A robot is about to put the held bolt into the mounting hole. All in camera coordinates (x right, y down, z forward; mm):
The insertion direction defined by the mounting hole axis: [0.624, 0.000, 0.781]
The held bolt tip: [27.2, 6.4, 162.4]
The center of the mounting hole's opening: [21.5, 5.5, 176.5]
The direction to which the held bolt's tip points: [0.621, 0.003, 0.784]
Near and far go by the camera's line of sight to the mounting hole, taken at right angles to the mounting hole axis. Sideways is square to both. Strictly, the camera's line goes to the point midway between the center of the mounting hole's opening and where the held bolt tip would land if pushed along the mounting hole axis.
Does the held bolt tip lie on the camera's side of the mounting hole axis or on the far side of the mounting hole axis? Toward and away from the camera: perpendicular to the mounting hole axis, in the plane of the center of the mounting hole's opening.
Camera's side
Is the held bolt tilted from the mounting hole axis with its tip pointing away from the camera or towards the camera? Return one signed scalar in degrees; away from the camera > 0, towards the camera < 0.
0
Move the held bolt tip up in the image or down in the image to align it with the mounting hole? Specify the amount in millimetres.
Up, 1.8 mm
